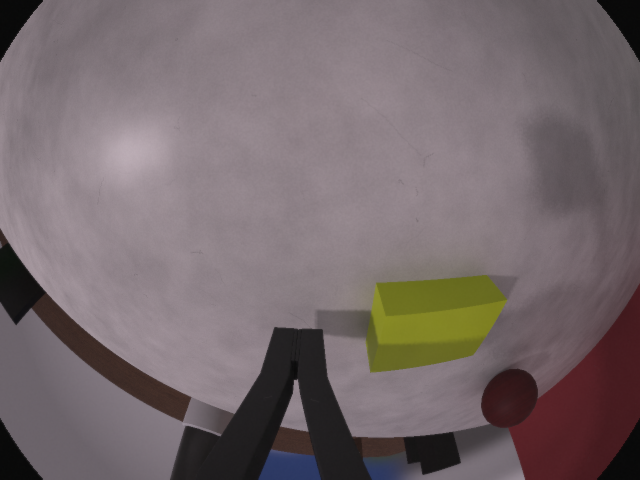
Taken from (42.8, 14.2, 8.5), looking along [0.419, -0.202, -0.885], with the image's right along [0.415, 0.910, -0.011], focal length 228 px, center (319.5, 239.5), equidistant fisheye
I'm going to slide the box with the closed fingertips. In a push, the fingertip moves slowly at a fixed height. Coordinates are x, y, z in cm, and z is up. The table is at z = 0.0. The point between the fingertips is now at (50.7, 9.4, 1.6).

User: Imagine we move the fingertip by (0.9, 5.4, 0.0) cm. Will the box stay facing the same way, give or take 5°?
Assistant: No.

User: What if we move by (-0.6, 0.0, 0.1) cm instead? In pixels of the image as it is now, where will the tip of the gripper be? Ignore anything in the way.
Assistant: (293, 334)
